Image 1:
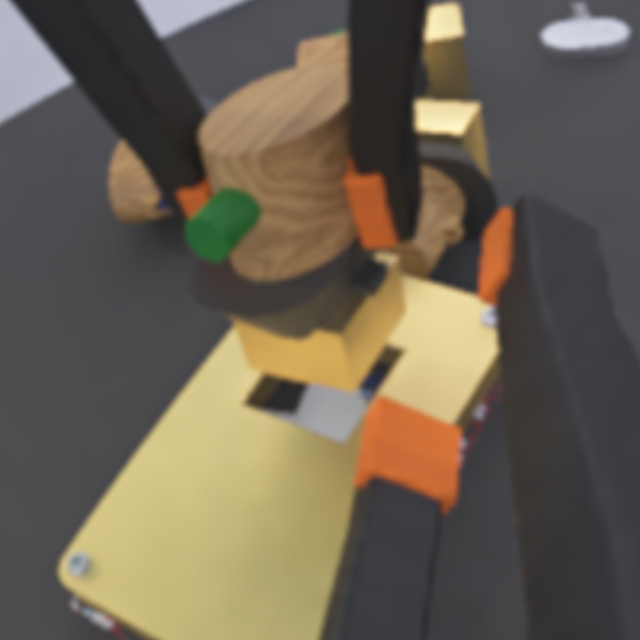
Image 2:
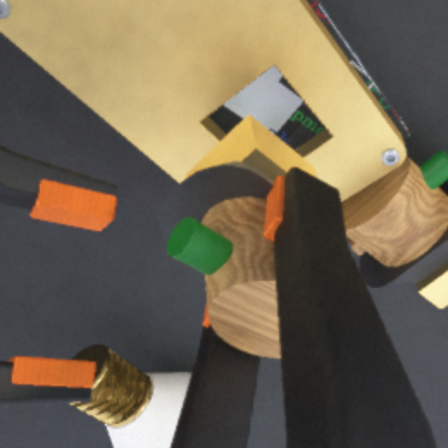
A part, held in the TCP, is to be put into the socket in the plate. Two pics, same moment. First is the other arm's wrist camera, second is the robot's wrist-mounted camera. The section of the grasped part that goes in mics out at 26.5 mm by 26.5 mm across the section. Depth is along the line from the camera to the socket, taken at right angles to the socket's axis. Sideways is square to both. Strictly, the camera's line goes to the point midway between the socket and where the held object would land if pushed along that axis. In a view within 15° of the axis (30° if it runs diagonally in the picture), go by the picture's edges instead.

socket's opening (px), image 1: [323, 376]
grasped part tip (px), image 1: [329, 342]
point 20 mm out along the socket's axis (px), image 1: [305, 317]
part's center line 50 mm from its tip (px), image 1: [284, 143]
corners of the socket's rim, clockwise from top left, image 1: [306, 317], [405, 350], [343, 442], [241, 402]
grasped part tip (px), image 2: [251, 168]
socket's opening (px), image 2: [268, 130]
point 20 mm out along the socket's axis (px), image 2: [269, 169]
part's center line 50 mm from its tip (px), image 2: [274, 297]
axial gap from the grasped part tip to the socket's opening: 15 mm
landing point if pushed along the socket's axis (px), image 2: [251, 139]
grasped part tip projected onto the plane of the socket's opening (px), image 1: [342, 386]
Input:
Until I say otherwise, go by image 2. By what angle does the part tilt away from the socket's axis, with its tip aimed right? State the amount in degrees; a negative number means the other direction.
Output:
-6
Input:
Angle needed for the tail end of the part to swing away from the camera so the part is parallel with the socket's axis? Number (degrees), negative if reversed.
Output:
-2
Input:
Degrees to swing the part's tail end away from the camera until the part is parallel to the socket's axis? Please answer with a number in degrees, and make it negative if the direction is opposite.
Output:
-2
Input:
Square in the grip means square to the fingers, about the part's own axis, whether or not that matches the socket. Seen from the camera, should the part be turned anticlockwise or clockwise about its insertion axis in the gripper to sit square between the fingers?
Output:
Anticlockwise
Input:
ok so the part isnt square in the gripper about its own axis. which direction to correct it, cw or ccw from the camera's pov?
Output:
ccw
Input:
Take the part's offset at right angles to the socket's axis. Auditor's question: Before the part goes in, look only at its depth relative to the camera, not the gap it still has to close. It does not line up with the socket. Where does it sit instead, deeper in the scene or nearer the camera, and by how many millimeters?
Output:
Deeper in the scene, 3 mm
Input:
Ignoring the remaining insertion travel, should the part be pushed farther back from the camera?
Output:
No.
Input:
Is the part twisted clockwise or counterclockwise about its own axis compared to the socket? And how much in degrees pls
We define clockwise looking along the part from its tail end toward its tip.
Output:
counterclockwise, 5 degrees
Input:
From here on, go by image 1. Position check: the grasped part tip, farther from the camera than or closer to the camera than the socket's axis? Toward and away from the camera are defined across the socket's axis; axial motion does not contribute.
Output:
closer
